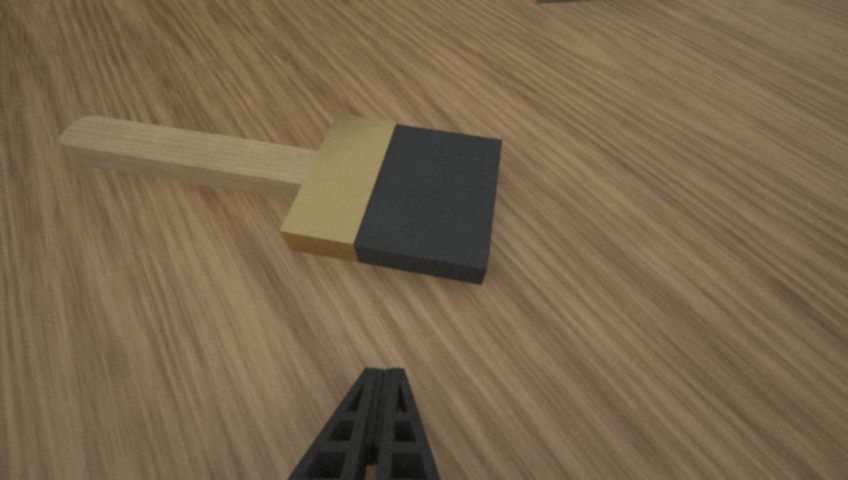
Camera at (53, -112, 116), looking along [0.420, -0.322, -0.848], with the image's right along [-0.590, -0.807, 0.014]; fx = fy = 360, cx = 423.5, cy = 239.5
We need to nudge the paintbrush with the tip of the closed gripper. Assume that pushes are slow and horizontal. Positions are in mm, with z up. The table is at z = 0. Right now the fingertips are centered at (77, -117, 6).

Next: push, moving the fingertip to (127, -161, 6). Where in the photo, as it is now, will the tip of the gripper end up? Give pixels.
(409, 197)

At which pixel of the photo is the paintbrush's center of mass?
(327, 179)

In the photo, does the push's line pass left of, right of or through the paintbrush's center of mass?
Right of it

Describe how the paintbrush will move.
It slides, and turns counterclockwise by about 15° (seen from above).

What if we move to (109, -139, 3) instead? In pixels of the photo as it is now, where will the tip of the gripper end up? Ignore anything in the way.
(387, 262)

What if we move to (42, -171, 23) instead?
(630, 347)
